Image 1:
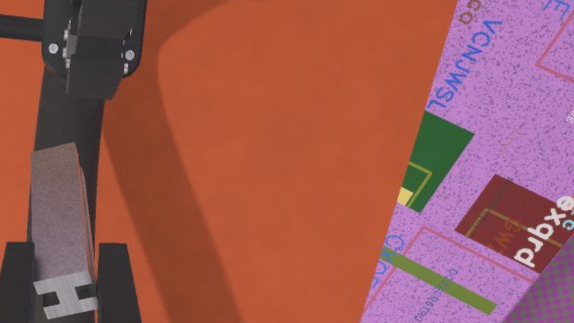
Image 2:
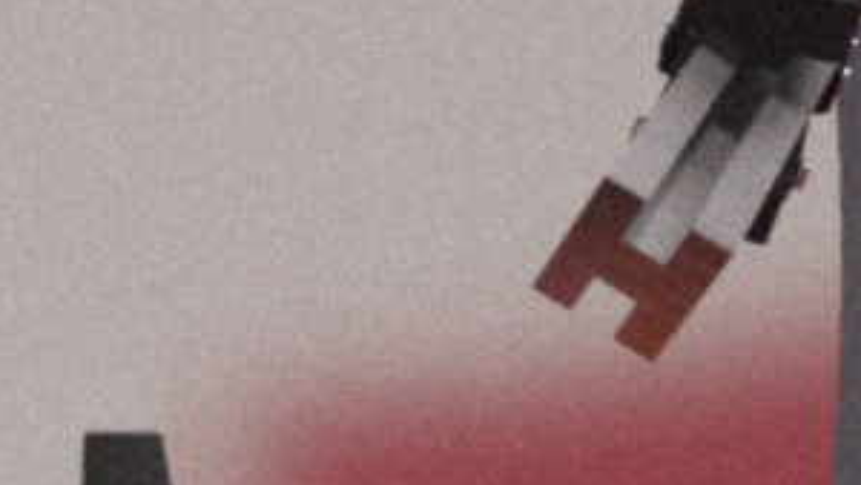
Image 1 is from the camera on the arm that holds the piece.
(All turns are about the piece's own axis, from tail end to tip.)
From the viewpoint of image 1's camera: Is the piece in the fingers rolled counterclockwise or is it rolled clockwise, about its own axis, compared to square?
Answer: Counterclockwise

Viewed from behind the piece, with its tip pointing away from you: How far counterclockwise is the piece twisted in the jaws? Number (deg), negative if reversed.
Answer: 15

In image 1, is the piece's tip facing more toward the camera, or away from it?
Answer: Away
